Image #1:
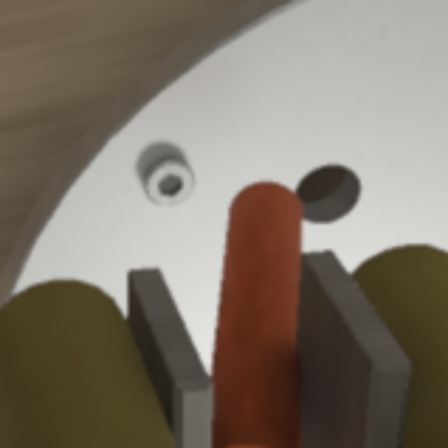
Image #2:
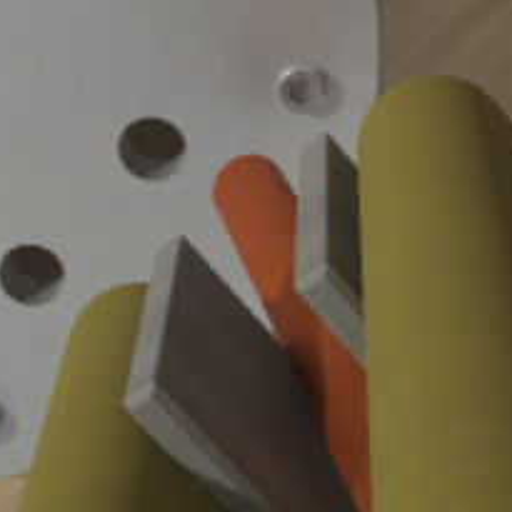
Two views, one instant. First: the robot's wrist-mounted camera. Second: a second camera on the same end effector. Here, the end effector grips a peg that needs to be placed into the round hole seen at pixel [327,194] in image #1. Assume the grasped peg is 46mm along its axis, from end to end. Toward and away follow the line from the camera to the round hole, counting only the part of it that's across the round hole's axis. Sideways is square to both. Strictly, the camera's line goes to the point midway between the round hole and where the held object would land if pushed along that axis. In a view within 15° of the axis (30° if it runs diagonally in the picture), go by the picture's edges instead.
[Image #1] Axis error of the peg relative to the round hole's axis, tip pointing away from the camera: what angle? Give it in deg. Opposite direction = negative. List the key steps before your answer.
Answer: Tip at (265, 214)
30 mm back along its center line: (255, 372)
If it were straight, that would be at (372, 409)
The difference has a component of 75.0 px toward the camera
At about 10.4 px/mm, that's 75.0 / 10.4 = 7.2 mm
Its rear end leans asin(7.2 / 30) = 14° that way, so its tip points away from the camera
Final answer: 14

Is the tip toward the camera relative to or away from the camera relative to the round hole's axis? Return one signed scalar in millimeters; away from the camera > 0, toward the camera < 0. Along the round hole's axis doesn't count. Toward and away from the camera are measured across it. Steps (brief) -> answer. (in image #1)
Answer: Image #1: tip at (265, 214), round hole at (327, 194)
Image #2: tip at (248, 189), round hole at (152, 149)
Let g be the gap along the axis, d the offset away from image #1's camera, and s the offset to the right in image #1
s ≈ -5.8 mm
In image #1 it looks -1.3 mm out along the axis: 0.56 g + 0.83 d + 0.03 s = -1.3
In image #2 it looks 9.5 mm across the axis (right is positive): -1.0 d - 0.05 s = 9.5
Solving: g = 11.6 mm, d = -9.2 mm
Final answer: -9.2

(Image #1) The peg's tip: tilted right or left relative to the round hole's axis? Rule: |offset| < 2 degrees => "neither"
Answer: right
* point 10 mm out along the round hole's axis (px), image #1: (359, 245)
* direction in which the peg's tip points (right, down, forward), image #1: [0.23, -0.45, 0.86]
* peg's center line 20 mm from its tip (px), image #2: (302, 286)
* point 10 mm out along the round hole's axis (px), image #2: (134, 196)
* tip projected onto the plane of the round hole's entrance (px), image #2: (260, 135)
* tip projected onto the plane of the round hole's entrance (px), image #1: (234, 157)

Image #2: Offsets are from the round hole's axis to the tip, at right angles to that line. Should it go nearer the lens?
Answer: No

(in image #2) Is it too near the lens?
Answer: Yes
